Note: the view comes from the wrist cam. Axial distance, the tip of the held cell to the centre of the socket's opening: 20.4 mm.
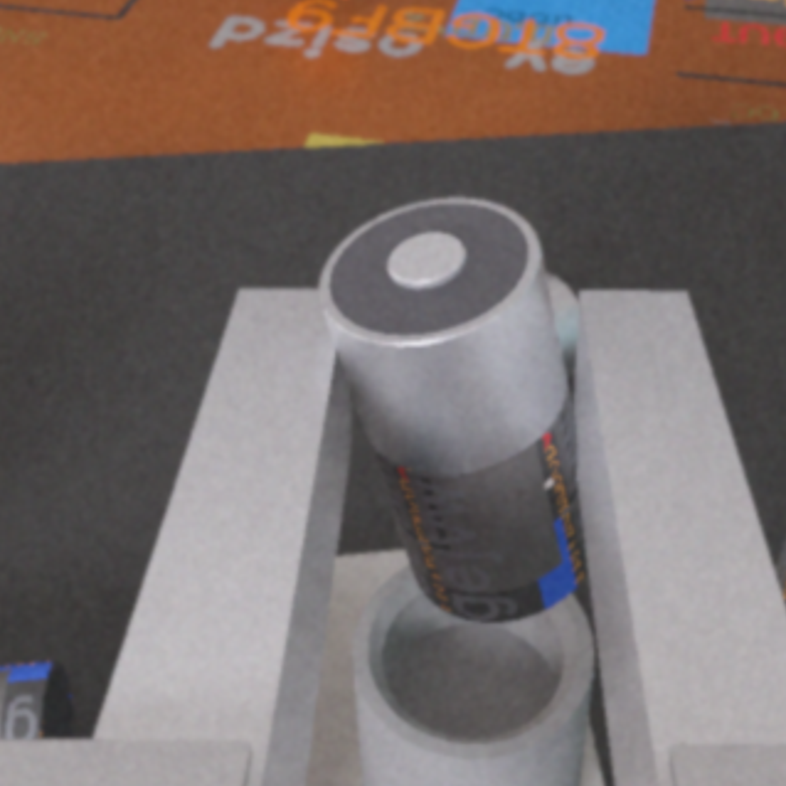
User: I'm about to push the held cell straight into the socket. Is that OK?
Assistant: Not yet. Tilt the held cell's top 11 degrees to the right, pivoting on its lower end. Shift the held cell 3.9 mm to the left and 2.3 mm nearer to the camera. Then push it straight in.

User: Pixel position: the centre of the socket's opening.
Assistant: [473, 646]

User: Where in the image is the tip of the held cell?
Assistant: [503, 544]

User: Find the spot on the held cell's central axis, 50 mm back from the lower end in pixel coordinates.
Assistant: [428, 264]

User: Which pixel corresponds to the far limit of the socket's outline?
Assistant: [475, 571]

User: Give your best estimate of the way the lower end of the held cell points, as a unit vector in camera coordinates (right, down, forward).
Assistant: [0.19, 0.79, 0.58]

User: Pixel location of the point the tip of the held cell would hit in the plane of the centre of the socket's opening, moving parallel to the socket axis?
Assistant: [500, 633]

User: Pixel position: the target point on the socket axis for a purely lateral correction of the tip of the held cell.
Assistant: [474, 556]
